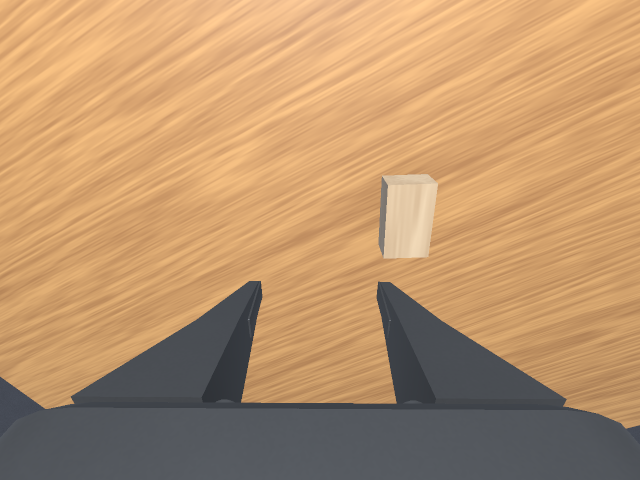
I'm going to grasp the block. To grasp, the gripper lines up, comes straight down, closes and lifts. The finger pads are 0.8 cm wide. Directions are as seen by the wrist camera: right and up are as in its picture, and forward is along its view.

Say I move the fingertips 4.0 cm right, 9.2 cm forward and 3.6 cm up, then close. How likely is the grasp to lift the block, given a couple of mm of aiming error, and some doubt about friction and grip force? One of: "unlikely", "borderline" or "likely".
unlikely

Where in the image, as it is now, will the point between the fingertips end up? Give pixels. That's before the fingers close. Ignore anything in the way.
[377, 216]

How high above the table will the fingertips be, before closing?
1.4 cm
